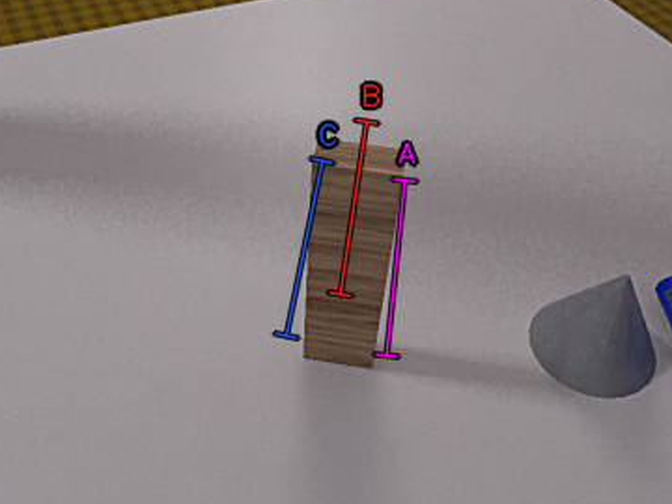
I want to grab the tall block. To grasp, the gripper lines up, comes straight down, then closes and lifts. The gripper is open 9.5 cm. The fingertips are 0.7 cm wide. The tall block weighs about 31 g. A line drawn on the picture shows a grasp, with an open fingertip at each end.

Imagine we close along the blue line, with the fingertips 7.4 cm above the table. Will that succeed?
Yes.
